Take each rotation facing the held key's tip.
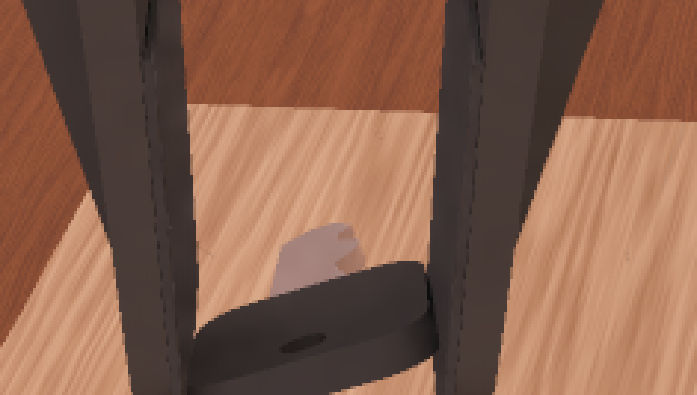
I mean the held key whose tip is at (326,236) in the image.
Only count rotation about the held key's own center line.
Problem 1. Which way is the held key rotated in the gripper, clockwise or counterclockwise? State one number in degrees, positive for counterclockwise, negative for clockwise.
-18
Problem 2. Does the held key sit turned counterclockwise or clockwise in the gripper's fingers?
clockwise
